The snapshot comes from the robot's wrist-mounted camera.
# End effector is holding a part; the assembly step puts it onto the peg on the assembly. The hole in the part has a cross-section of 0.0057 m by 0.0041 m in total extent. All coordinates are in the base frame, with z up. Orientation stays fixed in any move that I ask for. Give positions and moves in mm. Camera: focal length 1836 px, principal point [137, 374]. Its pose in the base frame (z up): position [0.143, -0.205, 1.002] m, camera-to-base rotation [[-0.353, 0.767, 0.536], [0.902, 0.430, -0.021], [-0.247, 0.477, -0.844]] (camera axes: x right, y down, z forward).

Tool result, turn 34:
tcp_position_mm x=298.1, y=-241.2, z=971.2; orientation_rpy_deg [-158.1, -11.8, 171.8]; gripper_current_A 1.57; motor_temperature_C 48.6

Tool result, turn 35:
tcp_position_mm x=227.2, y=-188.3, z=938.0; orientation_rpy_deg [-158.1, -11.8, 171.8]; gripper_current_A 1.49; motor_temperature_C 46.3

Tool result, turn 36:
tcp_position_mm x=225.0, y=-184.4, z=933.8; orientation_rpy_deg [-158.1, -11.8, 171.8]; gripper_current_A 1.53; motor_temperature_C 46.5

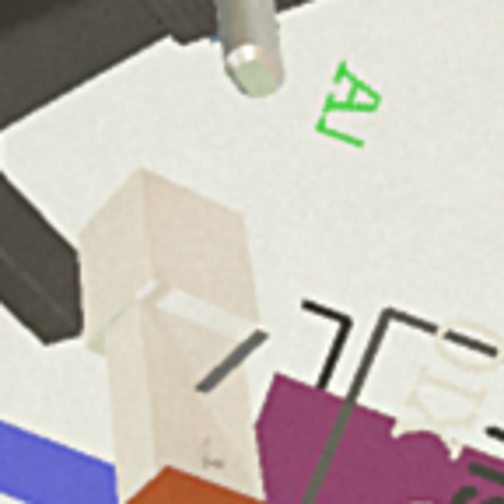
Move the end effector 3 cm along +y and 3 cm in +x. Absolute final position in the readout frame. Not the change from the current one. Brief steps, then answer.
Now at x=225.0, y=-184.4, z=933.8
Move by x=30.0, y=30.0, z=0.0
x: 225.0 + 30.0 = 255.0
y: -184.4 + 30.0 = -154.4
z: 933.8 + 0.0 = 933.8
Answer: x=255.0, y=-154.4, z=933.8
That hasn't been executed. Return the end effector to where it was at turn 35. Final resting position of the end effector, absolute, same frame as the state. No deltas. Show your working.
Now at x=225.0, y=-184.4, z=933.8
Move by x=2.2, y=-3.9, z=4.2
x: 225.0 + 2.2 = 227.2
y: -184.4 - 3.9 = -188.3
z: 933.8 + 4.2 = 938.0
Answer: x=227.2, y=-188.3, z=938.0
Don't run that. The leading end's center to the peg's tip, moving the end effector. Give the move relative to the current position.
x=-14.5, y=2.1, z=0.3
